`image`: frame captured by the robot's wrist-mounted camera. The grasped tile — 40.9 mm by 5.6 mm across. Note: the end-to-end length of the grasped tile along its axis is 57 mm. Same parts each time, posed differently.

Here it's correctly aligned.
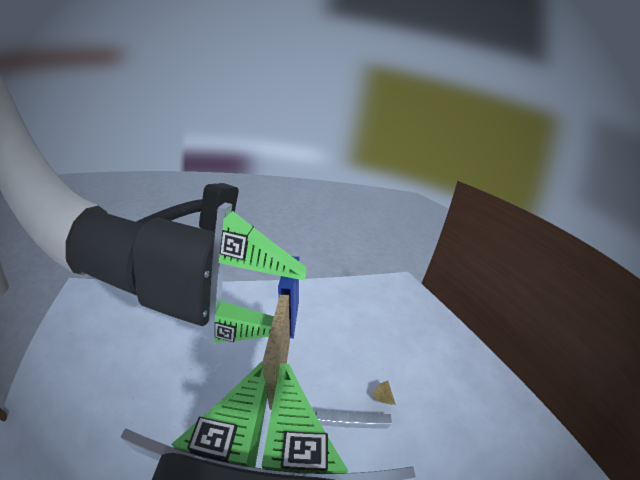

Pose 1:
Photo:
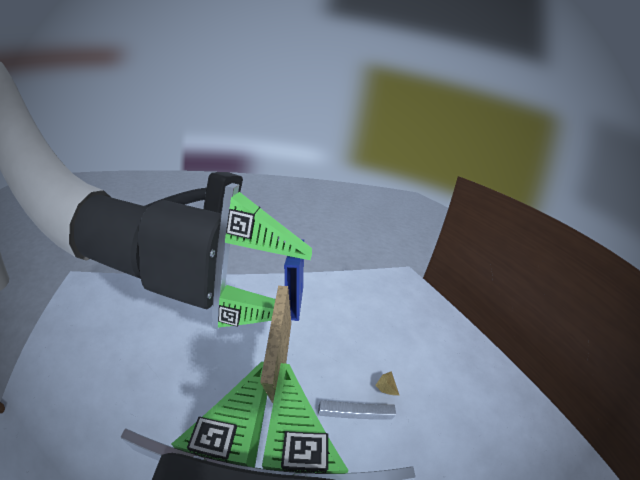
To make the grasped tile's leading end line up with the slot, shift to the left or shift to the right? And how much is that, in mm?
Right, 2.6 mm
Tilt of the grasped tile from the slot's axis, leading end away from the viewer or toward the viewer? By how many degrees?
Toward, 19 degrees
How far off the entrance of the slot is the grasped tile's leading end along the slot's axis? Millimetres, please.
15.5 mm

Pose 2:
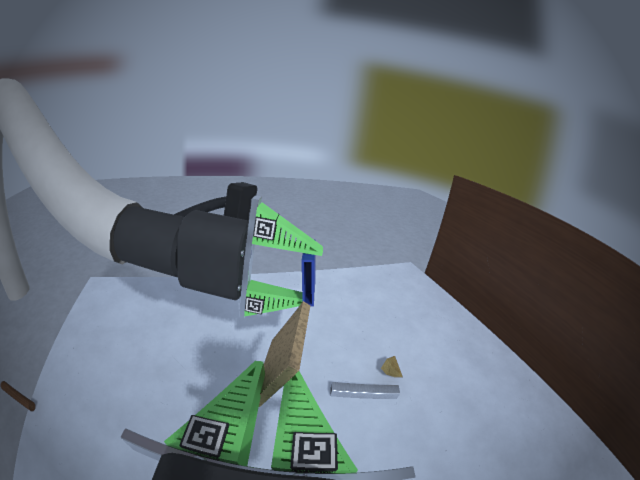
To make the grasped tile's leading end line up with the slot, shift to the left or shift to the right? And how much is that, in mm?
Right, 8.9 mm
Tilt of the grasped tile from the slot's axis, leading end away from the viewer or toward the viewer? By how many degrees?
Away, 4 degrees
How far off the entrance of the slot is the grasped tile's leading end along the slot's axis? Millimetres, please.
51.6 mm

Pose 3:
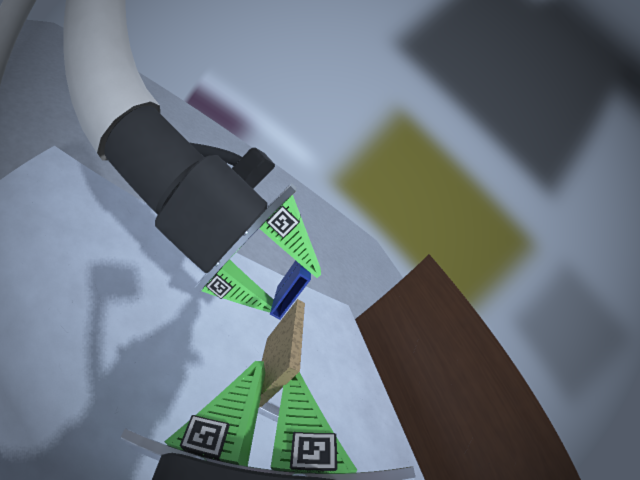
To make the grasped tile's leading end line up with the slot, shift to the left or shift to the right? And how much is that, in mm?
0.0 mm
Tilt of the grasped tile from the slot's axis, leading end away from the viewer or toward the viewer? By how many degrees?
0 degrees
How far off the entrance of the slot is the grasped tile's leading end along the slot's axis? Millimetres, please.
29.4 mm

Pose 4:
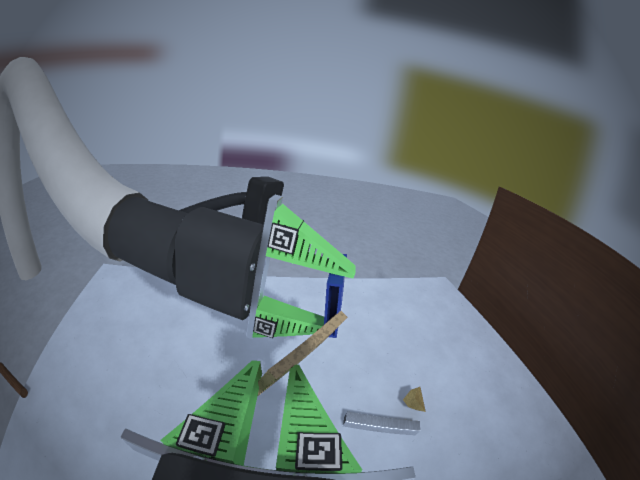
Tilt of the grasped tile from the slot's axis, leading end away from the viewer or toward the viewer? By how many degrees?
Toward, 4 degrees
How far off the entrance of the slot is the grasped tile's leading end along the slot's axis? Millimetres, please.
12.8 mm

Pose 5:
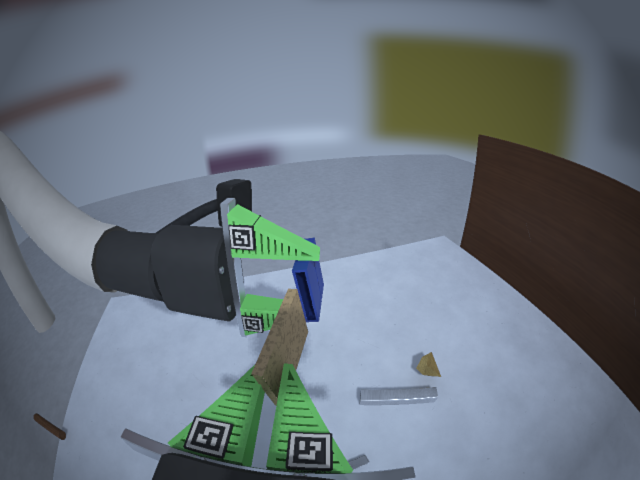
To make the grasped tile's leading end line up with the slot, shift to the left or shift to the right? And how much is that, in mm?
Right, 2.5 mm
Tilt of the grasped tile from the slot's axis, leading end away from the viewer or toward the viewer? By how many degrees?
Toward, 9 degrees
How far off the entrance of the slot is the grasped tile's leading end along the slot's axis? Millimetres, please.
13.6 mm

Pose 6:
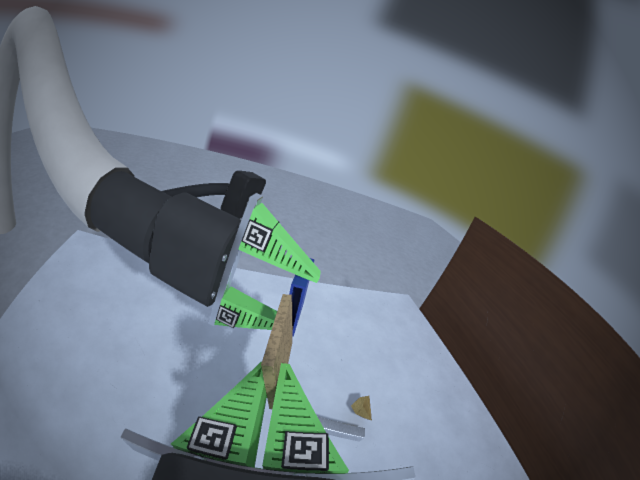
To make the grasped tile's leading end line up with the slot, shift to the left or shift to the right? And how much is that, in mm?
Right, 1.2 mm
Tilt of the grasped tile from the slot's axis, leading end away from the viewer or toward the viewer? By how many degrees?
Toward, 2 degrees
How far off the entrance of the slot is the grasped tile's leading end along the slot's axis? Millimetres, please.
11.8 mm

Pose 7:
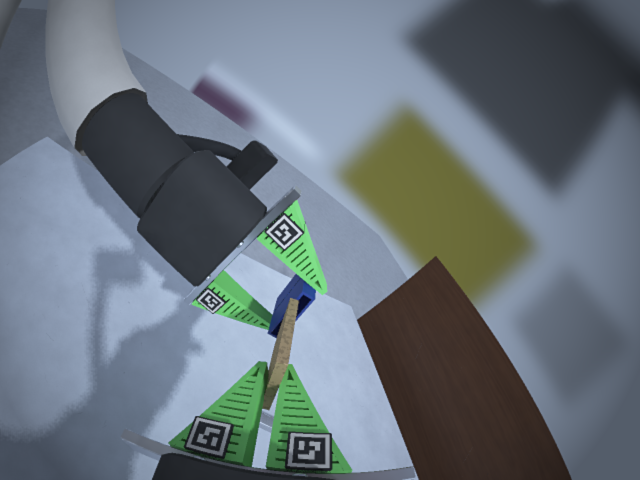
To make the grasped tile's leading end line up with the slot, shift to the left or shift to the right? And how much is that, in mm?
Right, 1.8 mm
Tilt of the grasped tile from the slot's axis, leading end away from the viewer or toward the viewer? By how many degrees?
Away, 4 degrees
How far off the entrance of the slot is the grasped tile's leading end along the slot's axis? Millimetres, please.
2.5 mm
